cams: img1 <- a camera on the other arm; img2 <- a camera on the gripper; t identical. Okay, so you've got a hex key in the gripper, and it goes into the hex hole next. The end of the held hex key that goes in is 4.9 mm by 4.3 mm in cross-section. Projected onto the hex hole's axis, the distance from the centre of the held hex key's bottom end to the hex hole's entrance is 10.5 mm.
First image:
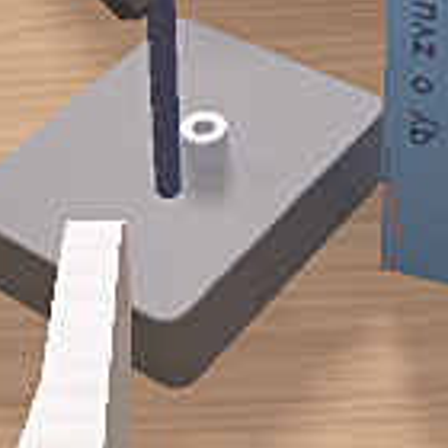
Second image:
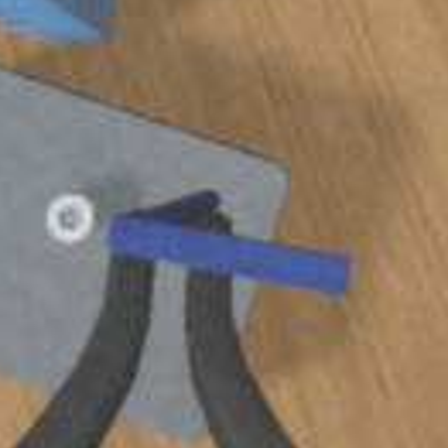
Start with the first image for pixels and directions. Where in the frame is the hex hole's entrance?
(203, 127)

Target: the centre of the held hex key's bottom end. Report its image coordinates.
(168, 191)

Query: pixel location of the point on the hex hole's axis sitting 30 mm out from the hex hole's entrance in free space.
(191, 12)

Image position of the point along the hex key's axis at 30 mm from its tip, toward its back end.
(162, 59)

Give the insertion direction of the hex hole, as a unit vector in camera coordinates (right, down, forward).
[0.07, 0.65, 0.76]

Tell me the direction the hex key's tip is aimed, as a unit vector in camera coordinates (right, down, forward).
[0.01, 0.71, 0.70]

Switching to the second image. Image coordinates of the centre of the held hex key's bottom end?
(210, 201)

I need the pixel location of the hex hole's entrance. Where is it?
(70, 217)

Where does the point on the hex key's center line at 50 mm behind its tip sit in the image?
(168, 219)

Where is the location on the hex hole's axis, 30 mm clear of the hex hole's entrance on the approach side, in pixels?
(41, 235)

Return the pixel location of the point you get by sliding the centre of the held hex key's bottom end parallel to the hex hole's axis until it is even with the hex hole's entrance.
(211, 196)

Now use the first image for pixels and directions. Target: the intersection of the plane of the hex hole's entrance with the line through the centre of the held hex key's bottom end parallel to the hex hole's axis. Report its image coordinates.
(174, 230)

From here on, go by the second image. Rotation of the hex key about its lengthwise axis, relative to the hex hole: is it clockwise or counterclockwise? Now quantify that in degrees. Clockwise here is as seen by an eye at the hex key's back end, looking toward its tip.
Unclear from this view: somewhere between 21° clockwise and 14° counterclockwise. I'd look again from closer, or from another side.

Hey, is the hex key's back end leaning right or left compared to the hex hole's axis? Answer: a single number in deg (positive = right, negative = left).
-6

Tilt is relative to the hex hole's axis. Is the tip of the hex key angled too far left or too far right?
Too far right

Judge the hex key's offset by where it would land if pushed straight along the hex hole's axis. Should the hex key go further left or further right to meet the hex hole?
left

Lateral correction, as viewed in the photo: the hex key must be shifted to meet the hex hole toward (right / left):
Left

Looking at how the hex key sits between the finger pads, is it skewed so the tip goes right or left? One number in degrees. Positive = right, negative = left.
6

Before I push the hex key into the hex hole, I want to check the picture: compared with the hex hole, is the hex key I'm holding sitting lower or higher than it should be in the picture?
higher

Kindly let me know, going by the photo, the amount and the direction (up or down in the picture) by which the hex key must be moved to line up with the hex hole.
Down, 4.4 mm

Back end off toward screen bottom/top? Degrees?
Toward screen top, 2°

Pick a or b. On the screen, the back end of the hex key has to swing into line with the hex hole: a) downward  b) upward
a
